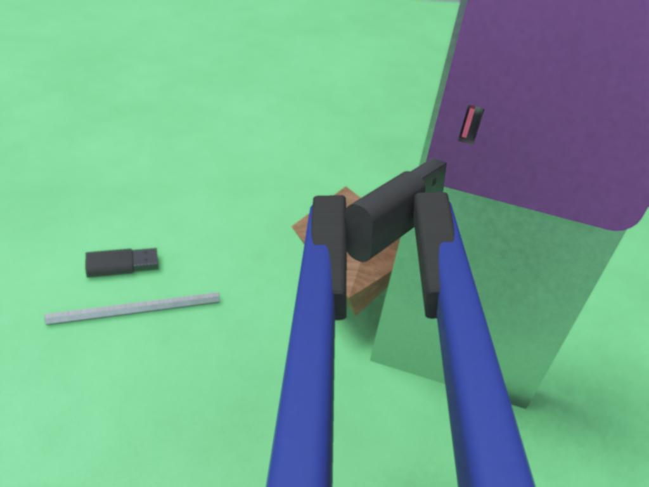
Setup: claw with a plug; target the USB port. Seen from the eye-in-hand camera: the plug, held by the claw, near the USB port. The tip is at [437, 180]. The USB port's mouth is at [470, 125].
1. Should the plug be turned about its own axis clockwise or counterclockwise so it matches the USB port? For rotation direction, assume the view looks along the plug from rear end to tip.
Clockwise

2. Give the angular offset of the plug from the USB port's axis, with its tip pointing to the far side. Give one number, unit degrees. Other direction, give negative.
3

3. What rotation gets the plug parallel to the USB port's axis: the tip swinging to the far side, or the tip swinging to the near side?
Near side

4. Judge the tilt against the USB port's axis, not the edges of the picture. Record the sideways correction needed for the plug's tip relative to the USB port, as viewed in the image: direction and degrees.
Left, 23°

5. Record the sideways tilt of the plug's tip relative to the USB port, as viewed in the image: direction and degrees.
Right, 23°

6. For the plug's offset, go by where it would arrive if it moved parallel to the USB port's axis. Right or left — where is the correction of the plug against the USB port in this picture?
Right

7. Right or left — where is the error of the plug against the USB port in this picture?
Left
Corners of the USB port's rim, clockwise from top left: [468, 104], [484, 108], [473, 145], [457, 141]
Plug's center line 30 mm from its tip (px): [368, 227]
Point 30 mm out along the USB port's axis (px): [457, 178]

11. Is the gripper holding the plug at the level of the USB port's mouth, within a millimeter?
No
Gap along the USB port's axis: 32.8 mm
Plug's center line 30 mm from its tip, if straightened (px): [416, 252]
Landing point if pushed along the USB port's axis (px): [454, 122]
